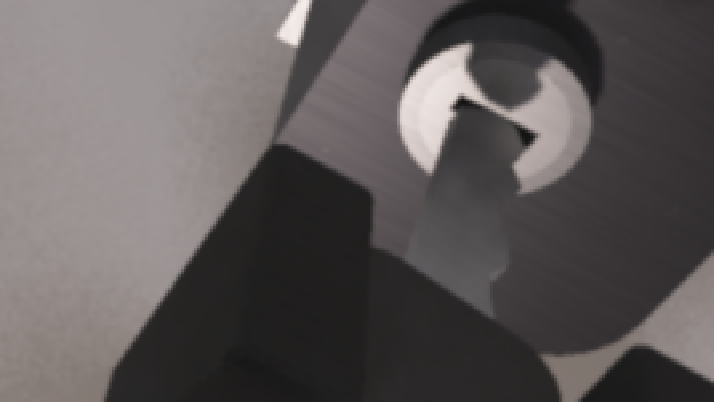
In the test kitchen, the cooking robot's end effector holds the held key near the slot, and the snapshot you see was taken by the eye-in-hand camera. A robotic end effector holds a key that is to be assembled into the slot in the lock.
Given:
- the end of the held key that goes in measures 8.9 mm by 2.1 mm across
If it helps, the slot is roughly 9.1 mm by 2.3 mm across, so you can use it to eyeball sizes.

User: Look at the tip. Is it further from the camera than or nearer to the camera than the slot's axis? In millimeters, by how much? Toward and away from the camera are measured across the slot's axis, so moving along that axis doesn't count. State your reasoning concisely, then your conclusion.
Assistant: Tip at (496, 125), slot at (494, 121)
Gap along the axis ≈ 2.4 mm
Pushed straight in, it lands at (497, 110)
Its miss has a component of 11.4 px nearer to the camera
Scale that way ≈ 8.3 px/mm
Offset = 11.4 / 8.3 = 1.4 mm
Final answer: 1.4 mm nearer

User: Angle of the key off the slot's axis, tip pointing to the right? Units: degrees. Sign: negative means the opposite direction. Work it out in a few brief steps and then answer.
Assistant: Tip at (496, 125)
30 mm back along its center line: (449, 308)
If it were straight, that would be at (479, 347)
The difference has a component of 32.9 px to the left
At about 12.68 px/mm, that's 32.9 / 12.68 = 2.6 mm
Its rear end leans asin(2.6 / 30) = 5° that way, so its tip points to the right
Final answer: 5

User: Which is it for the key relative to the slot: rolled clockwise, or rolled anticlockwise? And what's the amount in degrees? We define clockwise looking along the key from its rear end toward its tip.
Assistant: 3° clockwise

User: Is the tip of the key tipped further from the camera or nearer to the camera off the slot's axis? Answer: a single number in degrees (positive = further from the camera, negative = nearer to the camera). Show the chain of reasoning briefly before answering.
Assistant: Tip at (496, 125)
30 mm back along its center line: (449, 308)
If it were straight, that would be at (479, 347)
The difference has a component of 34.1 px nearer to the camera
At about 9.01 px/mm, that's 34.1 / 9.01 = 3.8 mm
Its rear end leans asin(3.8 / 30) = 7° that way, so its tip points further from the camera
Final answer: 7
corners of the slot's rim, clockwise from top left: (460, 92), (540, 134), (527, 150), (448, 109)
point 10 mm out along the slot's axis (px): (489, 185)
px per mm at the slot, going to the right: 10.3
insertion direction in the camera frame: [0.12, -0.63, 0.76]
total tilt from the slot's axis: 9°
